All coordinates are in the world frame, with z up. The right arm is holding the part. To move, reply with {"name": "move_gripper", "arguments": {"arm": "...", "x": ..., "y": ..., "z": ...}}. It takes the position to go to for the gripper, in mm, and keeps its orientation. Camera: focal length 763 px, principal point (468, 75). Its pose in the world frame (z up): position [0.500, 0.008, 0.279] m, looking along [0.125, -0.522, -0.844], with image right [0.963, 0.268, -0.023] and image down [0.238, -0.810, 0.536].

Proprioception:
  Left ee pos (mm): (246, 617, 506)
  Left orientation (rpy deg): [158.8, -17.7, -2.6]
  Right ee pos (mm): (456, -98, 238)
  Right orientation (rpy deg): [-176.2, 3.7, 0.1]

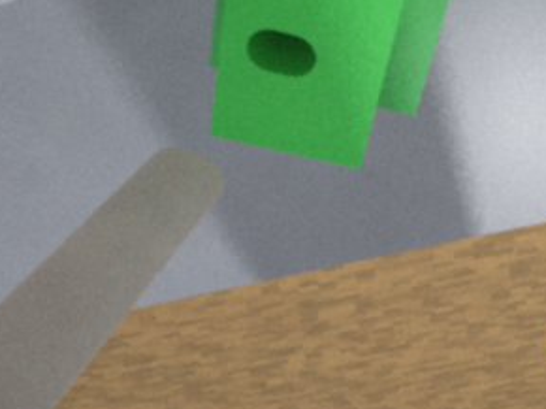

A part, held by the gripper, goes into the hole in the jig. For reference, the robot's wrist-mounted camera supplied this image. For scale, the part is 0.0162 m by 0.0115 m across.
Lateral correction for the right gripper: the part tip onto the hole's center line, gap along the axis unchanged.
{"name": "move_gripper", "arguments": {"arm": "right", "x": 466, "y": -85, "z": 238}}
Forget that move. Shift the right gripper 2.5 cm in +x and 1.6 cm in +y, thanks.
{"name": "move_gripper", "arguments": {"arm": "right", "x": 481, "y": -82, "z": 238}}
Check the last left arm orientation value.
[158.8, -17.7, -2.6]
